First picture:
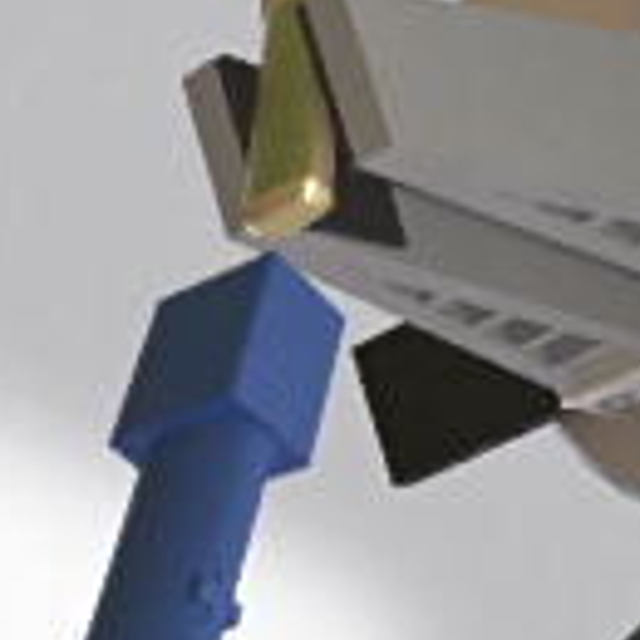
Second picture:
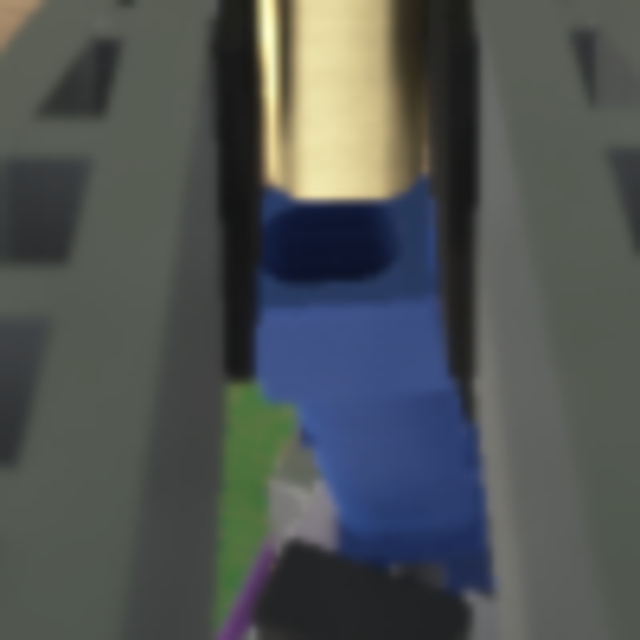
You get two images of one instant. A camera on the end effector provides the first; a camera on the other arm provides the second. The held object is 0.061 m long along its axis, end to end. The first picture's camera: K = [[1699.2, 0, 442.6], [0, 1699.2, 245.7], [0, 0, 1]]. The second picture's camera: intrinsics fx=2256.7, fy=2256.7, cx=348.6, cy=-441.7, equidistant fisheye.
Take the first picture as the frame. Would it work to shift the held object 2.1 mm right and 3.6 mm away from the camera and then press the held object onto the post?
Not yet. Swing the held object's tail end 8 degrees right, pivoting on its leading end. Then make that move, and slide it straight on.

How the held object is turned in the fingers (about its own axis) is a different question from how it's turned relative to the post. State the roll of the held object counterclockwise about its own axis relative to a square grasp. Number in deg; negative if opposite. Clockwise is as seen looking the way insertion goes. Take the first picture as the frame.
-23
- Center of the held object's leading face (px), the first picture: x=252, y=308
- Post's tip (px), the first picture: x=285, y=219
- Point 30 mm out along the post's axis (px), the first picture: x=260, y=501
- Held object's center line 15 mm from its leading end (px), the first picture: x=207, y=458
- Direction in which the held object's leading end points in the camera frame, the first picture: [0.15, -0.72, 0.68]
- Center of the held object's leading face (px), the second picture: x=329, y=242
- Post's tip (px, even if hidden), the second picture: x=346, y=174
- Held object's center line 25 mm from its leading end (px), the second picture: x=375, y=394
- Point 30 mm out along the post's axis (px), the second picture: x=349, y=413
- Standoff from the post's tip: 13.9 mm
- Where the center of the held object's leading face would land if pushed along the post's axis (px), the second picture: x=326, y=118
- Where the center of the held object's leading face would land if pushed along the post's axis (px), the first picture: x=264, y=188
